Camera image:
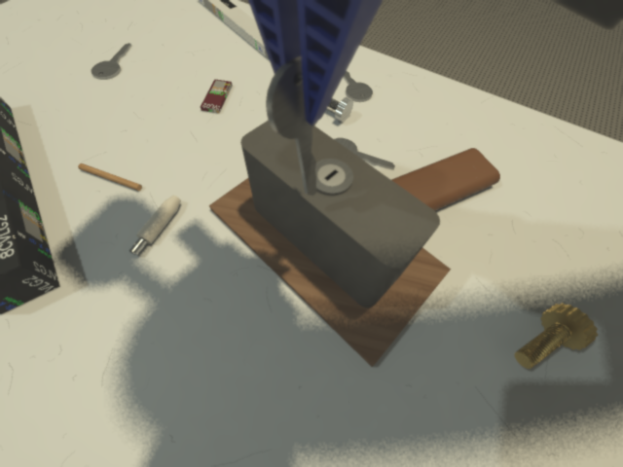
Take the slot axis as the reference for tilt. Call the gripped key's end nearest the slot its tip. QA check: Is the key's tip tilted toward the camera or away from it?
The tip is tilted 6° toward the camera.
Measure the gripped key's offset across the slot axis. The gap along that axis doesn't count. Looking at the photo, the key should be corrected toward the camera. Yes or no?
No
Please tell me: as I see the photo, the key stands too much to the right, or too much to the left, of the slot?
Too much to the left
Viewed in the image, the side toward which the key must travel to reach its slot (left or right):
Right
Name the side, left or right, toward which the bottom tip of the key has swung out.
right
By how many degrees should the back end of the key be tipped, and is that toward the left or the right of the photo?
9°, toward the right.
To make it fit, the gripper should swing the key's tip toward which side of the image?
Left
